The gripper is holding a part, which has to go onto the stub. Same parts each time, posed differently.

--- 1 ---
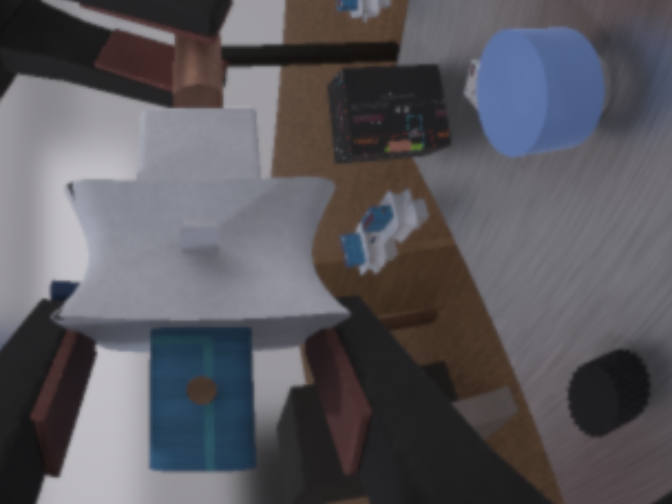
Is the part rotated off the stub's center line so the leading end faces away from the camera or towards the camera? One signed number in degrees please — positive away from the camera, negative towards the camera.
0
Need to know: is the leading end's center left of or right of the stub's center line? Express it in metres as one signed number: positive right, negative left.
0.0000
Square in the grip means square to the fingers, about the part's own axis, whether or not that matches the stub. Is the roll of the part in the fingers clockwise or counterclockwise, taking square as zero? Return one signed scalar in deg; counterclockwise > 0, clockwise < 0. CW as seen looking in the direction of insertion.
0
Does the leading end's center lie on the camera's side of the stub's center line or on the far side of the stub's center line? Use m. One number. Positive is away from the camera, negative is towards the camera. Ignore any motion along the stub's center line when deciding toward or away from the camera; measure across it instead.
0.0000
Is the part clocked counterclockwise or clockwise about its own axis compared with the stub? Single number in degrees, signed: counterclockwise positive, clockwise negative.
0
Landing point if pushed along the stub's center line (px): (198, 112)

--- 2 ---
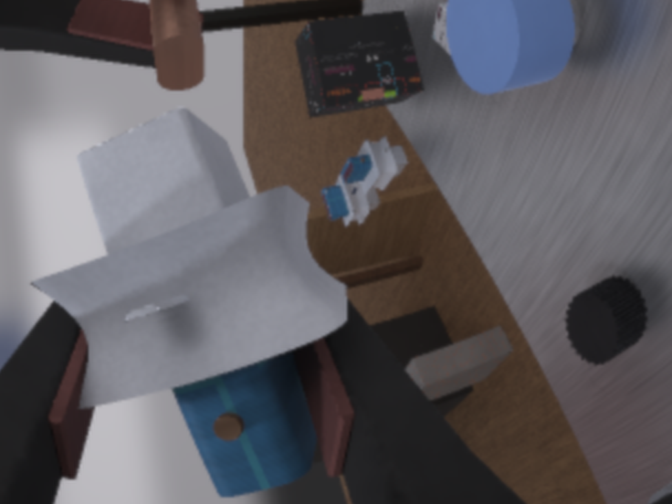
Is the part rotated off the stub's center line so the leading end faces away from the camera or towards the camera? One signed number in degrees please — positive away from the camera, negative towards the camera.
-8
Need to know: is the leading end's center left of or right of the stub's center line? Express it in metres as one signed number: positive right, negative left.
-0.0046
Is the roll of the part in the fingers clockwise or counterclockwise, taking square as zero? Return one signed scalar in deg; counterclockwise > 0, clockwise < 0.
17
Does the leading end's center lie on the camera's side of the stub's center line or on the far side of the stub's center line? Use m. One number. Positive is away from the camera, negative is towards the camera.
-0.0002
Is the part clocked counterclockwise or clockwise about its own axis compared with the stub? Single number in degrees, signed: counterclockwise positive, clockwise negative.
19
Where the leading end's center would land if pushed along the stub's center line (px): (151, 67)

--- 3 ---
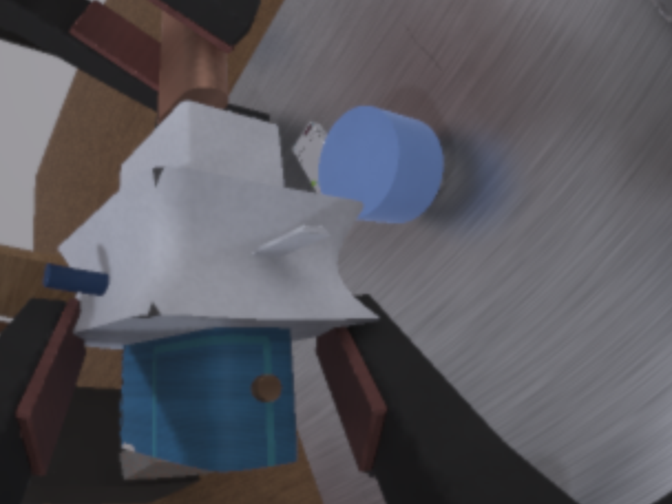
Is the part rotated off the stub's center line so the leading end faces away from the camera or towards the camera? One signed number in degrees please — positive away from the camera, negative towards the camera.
0
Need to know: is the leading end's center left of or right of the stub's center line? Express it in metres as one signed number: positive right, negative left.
0.0004
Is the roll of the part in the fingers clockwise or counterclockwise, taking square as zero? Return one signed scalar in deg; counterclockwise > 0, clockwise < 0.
-29
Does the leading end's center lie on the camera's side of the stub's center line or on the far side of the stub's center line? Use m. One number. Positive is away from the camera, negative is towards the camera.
0.0003
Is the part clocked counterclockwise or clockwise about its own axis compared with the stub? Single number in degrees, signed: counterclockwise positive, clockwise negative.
0
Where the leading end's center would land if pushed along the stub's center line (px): (194, 114)

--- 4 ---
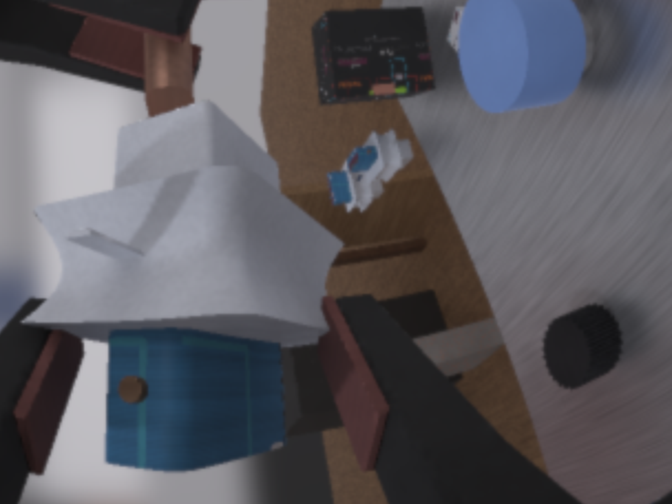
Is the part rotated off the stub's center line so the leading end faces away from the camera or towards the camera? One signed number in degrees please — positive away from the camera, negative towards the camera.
8
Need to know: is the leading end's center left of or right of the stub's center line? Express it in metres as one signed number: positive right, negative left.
0.0051
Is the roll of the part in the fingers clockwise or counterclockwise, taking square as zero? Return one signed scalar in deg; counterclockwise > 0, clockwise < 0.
30
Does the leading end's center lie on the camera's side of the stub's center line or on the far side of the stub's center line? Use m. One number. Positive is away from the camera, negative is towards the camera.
-0.0021
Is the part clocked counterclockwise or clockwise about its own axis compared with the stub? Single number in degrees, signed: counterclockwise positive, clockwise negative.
30
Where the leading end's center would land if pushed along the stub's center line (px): (200, 101)
